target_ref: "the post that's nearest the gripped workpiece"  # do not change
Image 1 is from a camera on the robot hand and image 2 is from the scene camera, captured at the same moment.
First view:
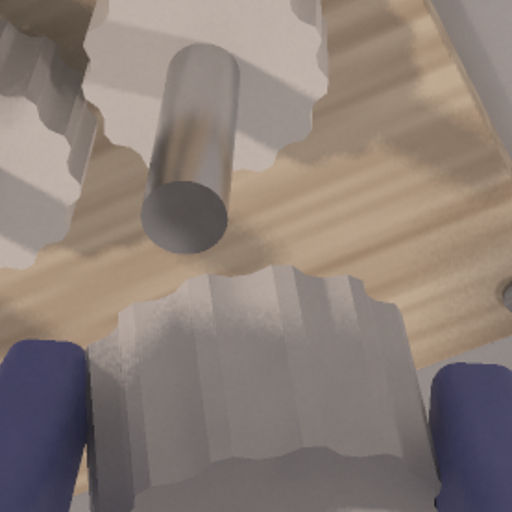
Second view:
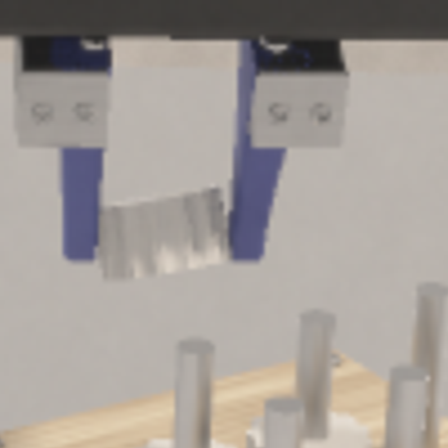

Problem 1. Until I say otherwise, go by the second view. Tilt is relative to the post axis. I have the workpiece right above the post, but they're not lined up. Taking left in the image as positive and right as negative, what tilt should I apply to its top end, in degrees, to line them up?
-12.7°

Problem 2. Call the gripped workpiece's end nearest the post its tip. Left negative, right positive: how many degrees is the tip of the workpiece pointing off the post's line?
12.7°

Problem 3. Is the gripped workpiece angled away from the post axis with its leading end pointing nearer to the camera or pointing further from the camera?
Nearer

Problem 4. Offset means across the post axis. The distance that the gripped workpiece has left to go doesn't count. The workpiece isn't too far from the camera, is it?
Yes, it is.

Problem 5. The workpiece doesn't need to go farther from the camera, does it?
No, it doesn't.

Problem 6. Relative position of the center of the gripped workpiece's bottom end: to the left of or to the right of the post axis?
Left

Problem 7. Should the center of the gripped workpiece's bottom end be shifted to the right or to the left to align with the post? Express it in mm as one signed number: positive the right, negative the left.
6
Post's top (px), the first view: [184, 218]
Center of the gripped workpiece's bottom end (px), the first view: [244, 360]
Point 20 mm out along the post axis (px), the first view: [164, 361]
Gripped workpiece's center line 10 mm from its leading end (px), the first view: [262, 476]
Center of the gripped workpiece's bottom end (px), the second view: [168, 268]
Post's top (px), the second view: [196, 346]
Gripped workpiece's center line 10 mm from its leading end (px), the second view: [159, 220]
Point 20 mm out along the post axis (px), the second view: [201, 256]
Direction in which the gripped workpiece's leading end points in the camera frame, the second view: [0.18, 0.98, 0.05]
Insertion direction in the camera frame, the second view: [0.00, 0.92, 0.40]
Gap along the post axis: 16 mm
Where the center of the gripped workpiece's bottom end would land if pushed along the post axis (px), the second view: [165, 341]
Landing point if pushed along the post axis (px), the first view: [252, 244]

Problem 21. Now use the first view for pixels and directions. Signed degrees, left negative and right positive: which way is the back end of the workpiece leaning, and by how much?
+11.7°
